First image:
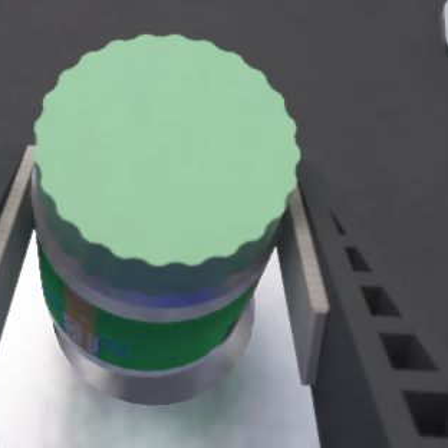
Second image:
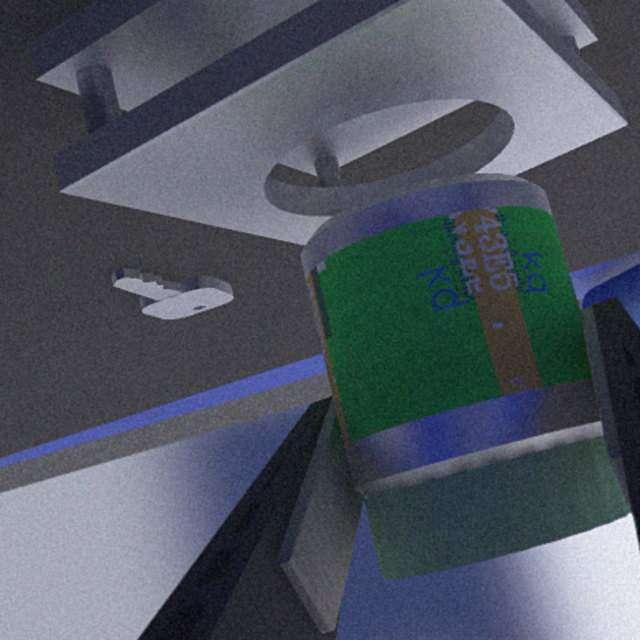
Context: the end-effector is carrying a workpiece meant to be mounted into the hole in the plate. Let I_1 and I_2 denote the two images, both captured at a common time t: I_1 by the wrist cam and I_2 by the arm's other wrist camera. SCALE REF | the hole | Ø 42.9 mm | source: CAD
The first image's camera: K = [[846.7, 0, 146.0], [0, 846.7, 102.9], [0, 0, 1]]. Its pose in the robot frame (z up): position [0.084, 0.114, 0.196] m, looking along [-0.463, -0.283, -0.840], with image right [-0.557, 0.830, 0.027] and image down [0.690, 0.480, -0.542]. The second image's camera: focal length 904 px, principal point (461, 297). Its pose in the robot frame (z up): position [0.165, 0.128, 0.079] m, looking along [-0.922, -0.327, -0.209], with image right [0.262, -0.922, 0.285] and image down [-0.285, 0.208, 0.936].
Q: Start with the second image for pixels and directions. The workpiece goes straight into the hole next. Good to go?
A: No. Move the workpiece 2.2 mm to the left and 0.8 mm toward the viewer. Then push it straight in.
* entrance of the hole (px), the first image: (153, 300)
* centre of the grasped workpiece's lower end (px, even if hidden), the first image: (145, 275)
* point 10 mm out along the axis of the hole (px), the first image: (154, 282)
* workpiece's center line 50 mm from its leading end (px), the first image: (165, 151)
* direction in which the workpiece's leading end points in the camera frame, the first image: [-0.06, 0.54, 0.84]
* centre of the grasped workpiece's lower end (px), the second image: (422, 220)
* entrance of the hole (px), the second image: (391, 164)
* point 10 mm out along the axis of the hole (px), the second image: (407, 219)
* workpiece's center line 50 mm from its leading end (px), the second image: (501, 521)
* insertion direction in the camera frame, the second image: [-0.28, -0.94, 0.21]
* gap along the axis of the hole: 10.6 mm
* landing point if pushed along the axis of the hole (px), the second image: (404, 161)
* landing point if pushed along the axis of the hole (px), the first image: (143, 293)
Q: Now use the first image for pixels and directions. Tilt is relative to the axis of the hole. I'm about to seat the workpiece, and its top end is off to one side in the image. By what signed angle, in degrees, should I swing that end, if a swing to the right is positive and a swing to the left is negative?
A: -2°
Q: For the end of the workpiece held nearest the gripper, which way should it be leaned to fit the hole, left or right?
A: left
